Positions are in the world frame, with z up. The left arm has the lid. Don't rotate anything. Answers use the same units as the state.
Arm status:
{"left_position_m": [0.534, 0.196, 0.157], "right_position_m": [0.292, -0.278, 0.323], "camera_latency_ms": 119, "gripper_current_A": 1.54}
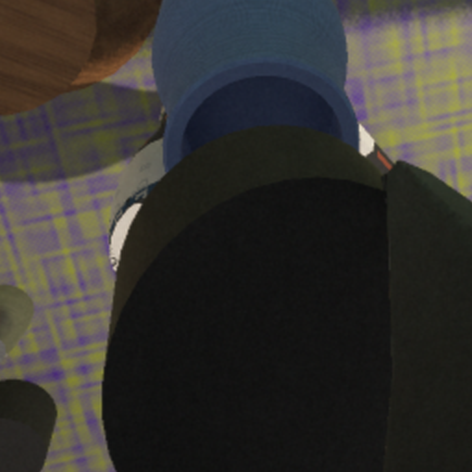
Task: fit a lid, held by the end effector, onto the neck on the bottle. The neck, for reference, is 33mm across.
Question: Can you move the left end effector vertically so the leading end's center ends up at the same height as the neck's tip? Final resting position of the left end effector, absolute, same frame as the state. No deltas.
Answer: [0.534, 0.196, 0.135]
